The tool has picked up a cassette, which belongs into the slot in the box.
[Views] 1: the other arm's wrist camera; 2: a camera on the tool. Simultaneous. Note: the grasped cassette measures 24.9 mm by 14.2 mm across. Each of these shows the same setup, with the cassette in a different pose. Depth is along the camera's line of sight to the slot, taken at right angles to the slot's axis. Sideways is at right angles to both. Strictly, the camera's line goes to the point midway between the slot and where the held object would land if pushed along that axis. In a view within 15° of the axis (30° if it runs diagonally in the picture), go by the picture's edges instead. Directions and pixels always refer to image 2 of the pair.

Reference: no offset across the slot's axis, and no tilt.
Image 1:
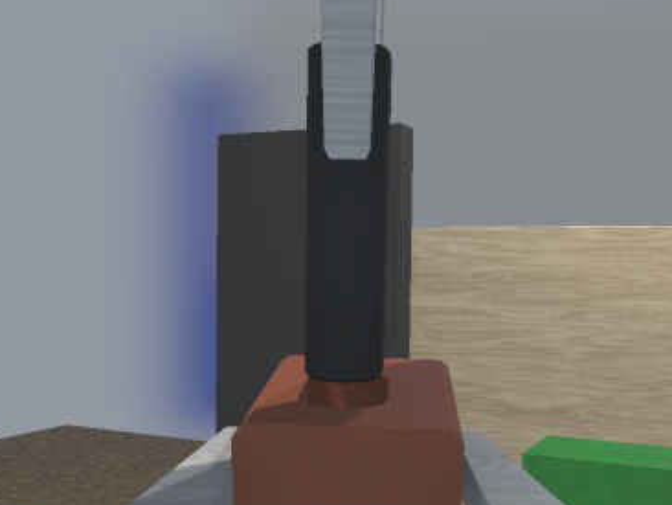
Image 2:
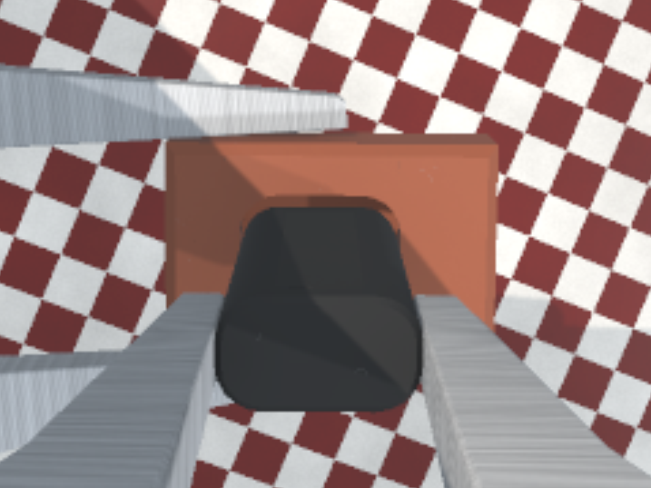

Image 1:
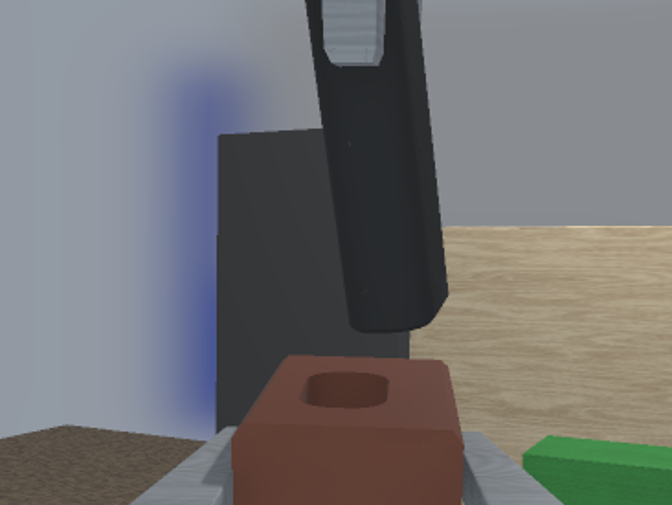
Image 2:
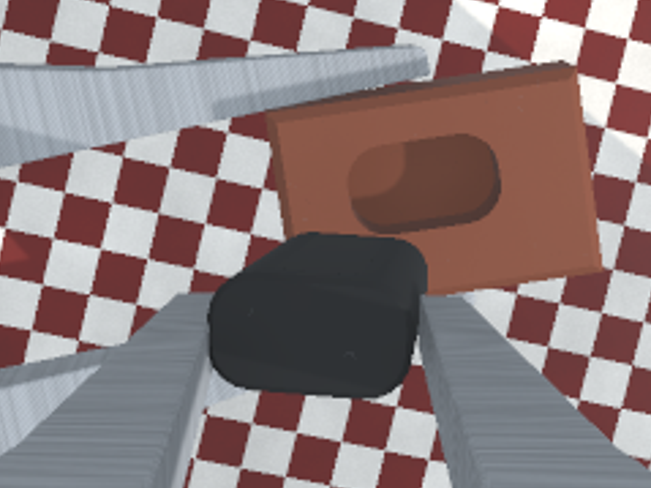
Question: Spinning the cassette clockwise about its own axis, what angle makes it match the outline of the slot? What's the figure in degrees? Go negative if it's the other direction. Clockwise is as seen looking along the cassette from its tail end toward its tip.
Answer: -12
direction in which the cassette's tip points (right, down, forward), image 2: [0.10, 0.02, 1.00]
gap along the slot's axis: 17 mm

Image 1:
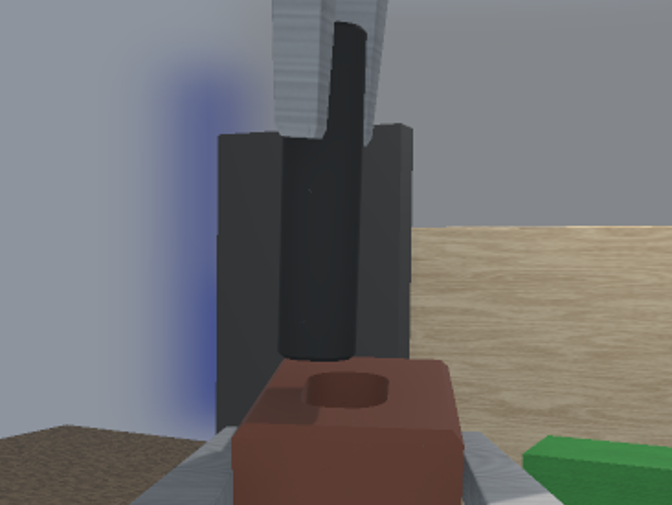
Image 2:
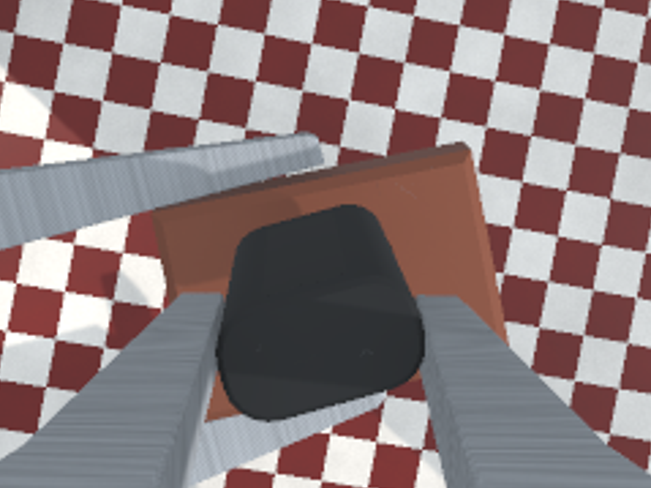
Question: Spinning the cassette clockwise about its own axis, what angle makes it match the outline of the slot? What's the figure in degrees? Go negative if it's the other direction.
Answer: 4
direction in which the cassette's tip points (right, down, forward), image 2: [-0.05, -0.07, 1.00]
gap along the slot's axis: 7 mm

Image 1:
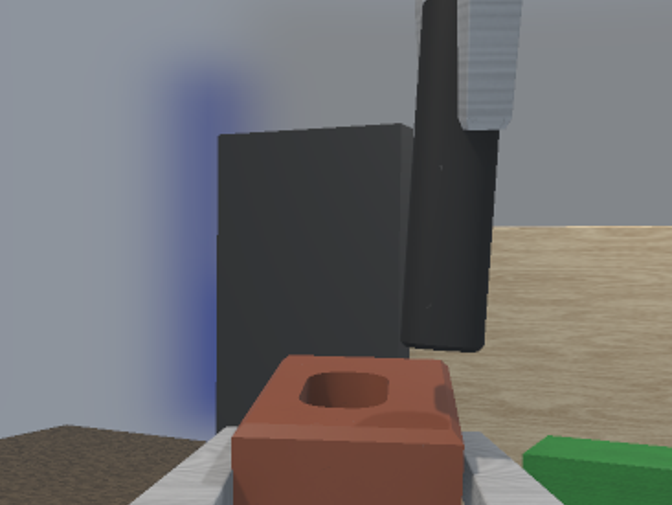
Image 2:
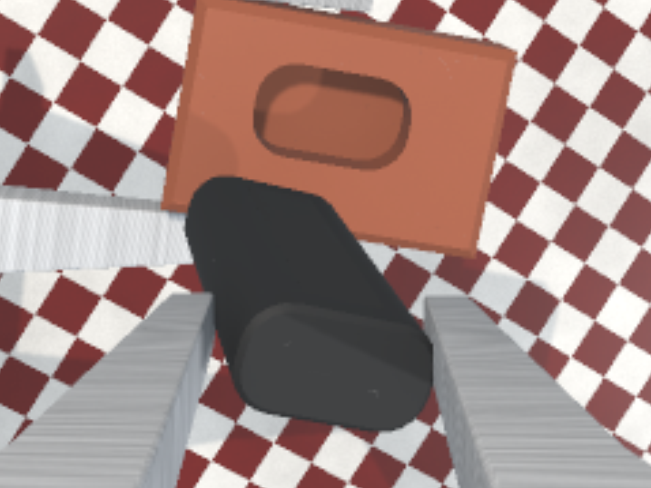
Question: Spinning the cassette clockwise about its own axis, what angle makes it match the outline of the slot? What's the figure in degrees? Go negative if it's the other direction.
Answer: -5
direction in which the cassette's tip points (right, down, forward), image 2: [-0.22, -0.21, 0.95]
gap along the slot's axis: 11 mm

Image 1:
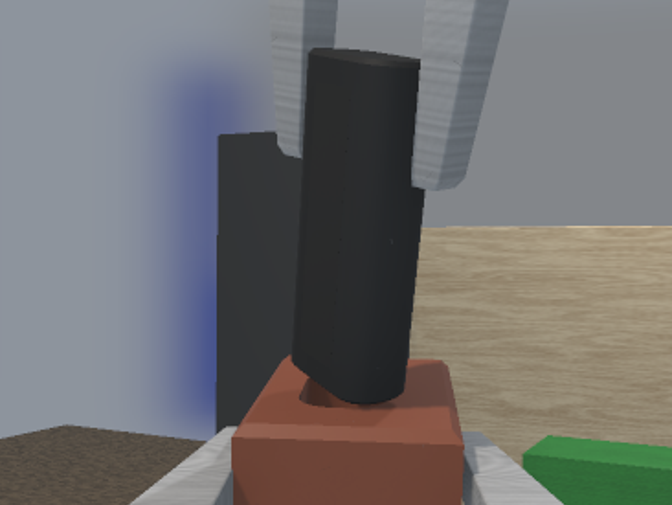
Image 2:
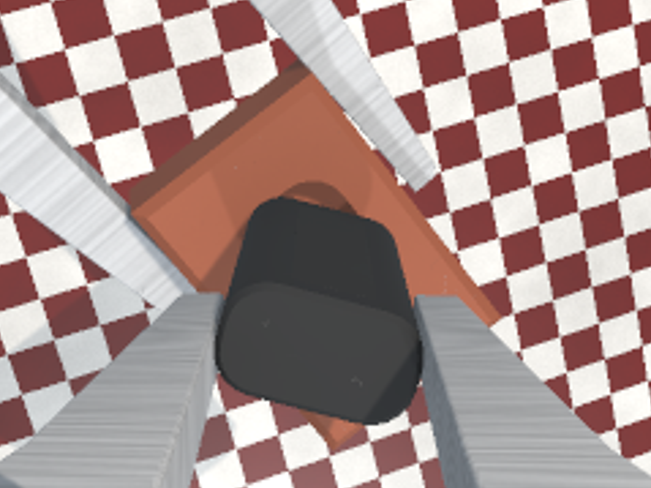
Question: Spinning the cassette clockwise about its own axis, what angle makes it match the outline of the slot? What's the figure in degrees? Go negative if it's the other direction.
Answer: 38
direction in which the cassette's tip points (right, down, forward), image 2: [-0.02, -0.10, 0.99]
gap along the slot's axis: 3 mm

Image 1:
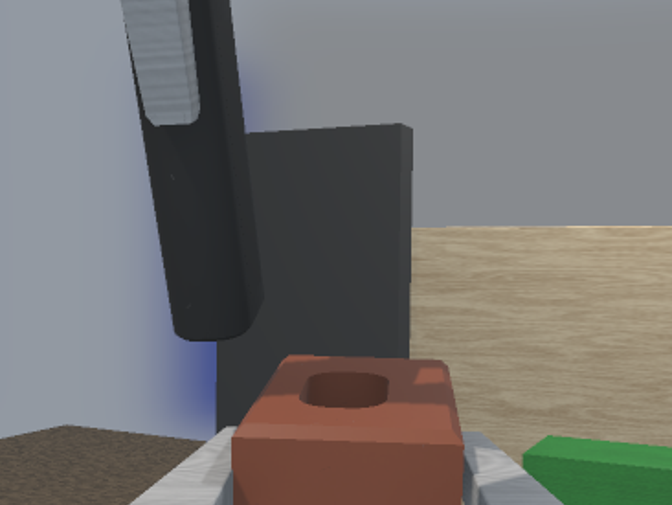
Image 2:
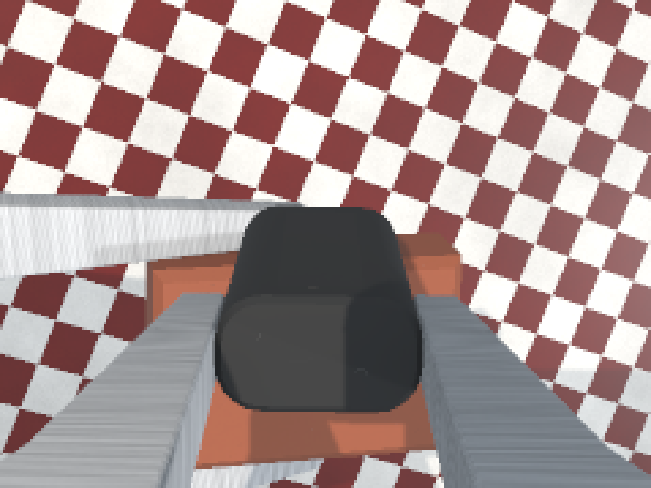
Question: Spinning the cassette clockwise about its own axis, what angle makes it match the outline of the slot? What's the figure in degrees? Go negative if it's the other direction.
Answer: -1
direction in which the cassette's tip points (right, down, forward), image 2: [-0.02, -0.10, 0.99]
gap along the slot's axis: 13 mm
